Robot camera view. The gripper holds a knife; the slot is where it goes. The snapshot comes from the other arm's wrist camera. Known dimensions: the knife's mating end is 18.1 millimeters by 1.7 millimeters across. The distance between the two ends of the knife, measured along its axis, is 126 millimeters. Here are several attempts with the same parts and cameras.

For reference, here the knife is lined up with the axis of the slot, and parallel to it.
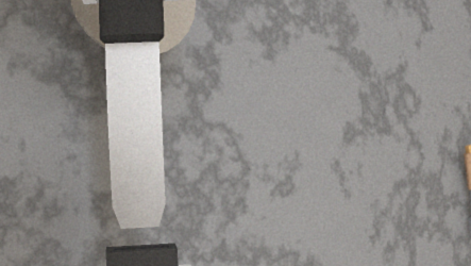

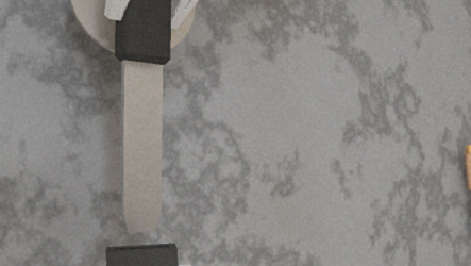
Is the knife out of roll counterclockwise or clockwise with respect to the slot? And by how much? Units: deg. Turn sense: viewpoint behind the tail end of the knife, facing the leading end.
37° counterclockwise

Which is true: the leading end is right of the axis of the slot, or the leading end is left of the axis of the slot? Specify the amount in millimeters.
0.6 mm right

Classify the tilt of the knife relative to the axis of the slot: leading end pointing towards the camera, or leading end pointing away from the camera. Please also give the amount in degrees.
0°

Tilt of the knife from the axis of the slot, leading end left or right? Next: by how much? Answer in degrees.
3° left

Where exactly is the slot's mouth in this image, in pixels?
[141, 247]

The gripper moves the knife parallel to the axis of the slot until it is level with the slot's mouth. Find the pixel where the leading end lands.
[142, 238]

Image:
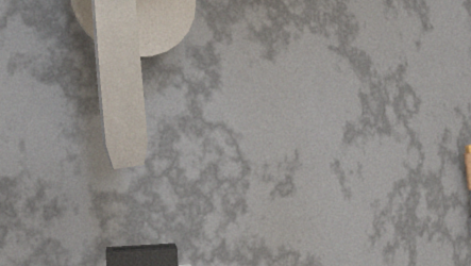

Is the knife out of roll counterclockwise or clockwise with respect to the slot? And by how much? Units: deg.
39° counterclockwise

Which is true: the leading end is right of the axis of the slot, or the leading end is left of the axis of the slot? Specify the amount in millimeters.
2.9 mm left

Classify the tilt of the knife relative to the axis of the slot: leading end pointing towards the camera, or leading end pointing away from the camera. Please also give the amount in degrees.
1° towards

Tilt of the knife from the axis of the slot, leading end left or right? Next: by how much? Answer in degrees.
3° right

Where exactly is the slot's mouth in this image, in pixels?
[141, 247]

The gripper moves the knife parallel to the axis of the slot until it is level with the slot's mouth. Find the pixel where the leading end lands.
[132, 248]

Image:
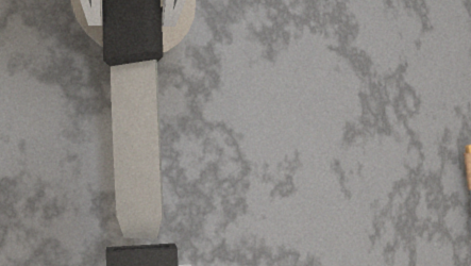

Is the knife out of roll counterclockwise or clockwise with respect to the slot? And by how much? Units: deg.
28° clockwise

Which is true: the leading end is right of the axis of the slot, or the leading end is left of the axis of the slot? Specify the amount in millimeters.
0.1 mm right

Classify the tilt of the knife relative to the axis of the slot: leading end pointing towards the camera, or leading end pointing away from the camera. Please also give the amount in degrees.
4° towards

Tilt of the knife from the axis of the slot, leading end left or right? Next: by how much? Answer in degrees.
0°

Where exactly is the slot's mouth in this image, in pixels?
[141, 247]

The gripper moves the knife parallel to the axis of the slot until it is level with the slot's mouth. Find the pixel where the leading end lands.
[141, 243]
